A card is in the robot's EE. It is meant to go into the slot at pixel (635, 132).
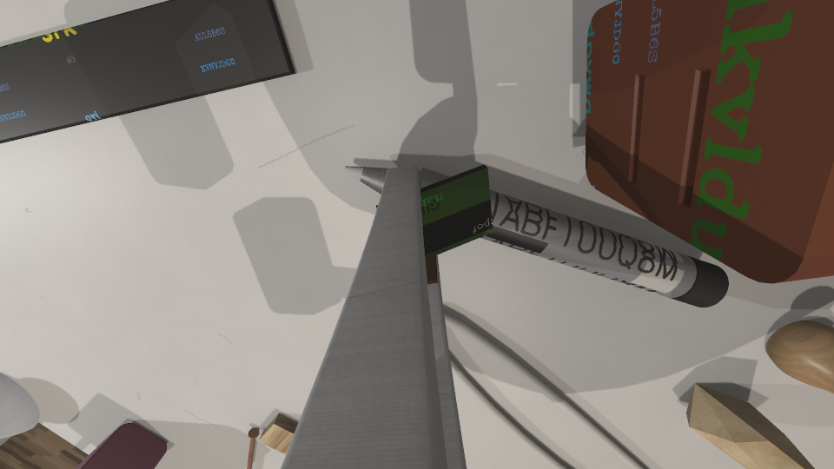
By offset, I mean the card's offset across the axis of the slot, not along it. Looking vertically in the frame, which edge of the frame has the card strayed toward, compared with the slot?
The bottom edge

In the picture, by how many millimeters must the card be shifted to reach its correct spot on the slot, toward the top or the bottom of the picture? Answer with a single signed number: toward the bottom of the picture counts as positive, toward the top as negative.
-10.9 mm

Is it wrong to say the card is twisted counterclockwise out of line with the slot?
Yes

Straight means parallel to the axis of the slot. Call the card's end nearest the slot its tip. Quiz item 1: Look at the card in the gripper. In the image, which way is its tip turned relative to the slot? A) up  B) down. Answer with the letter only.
A

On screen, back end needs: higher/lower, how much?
Higher, 11°

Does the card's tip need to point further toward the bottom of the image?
Yes

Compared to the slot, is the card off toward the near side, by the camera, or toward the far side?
Toward the far side, 14.8 mm.

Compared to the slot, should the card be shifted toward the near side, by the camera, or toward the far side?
Toward the near side, 14.8 mm.

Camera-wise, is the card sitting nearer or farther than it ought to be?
farther

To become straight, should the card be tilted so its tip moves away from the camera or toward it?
It should be tilted so its tip moves toward the camera.

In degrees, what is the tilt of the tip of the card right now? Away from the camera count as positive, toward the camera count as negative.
+13°

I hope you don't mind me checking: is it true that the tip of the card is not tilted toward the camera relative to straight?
Yes
